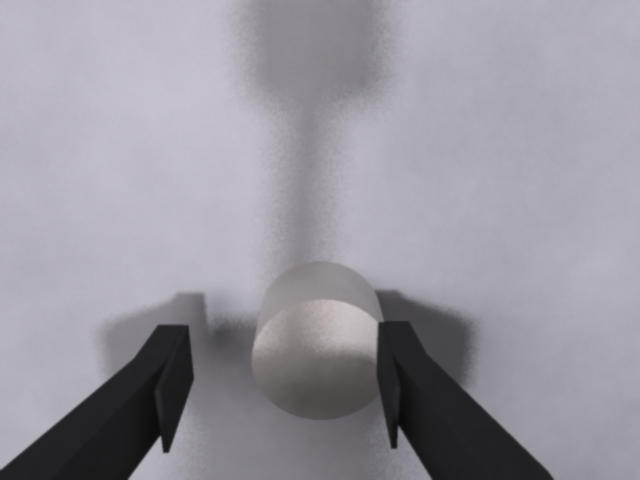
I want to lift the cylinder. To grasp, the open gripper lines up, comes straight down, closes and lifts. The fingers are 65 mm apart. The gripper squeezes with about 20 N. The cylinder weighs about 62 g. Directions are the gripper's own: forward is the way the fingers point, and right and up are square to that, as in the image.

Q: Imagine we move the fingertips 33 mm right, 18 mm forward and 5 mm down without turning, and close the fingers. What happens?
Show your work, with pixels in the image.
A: Open fingertips: (287, 337) and (455, 334)
Their height above the table: 19 mm
Way in: a finger hits the cylinder at (283, 384).
Answer: A finger hits the cylinder on the way in.

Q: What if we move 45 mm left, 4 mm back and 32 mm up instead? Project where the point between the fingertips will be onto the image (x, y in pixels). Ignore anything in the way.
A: (140, 272)
